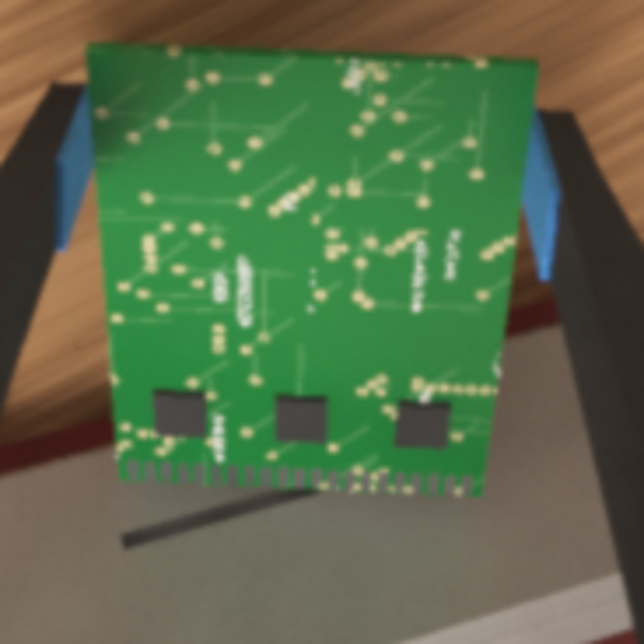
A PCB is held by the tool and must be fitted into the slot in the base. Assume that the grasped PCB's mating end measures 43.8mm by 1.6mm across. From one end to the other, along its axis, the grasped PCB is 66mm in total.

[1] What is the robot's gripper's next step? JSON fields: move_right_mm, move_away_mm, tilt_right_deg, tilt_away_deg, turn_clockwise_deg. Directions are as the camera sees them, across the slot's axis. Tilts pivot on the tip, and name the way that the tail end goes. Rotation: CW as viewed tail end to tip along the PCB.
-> {"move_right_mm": -0.1, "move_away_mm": 0.0, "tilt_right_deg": 1, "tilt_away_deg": -3, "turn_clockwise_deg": -22}
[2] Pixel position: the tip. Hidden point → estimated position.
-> (300, 483)
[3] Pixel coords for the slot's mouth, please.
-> (298, 490)
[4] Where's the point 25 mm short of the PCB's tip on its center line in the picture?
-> (303, 343)
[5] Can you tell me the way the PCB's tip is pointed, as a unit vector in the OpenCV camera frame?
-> [-0.01, 0.82, 0.57]
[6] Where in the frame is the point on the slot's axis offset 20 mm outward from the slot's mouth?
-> (303, 389)
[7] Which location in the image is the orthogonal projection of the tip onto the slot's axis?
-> (299, 483)
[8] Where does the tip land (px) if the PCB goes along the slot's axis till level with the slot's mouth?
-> (299, 490)
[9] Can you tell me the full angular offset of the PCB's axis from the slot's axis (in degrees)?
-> 4
